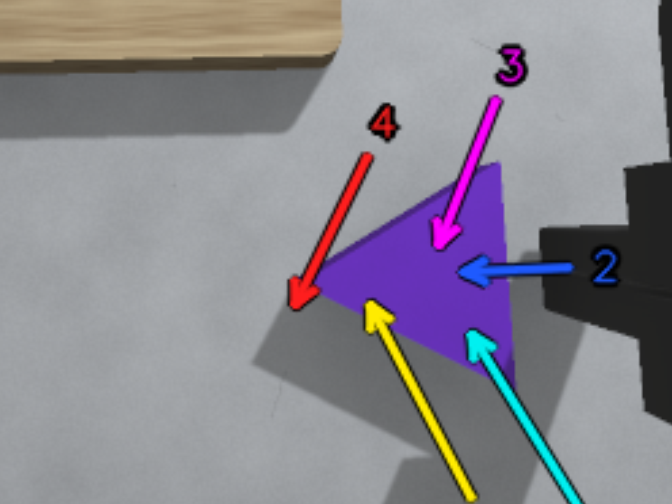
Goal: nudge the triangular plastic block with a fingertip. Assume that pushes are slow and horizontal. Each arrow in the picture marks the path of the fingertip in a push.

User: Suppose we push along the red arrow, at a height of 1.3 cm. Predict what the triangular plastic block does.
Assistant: It slides, and turns counterclockwise by about 25° (seen from above).
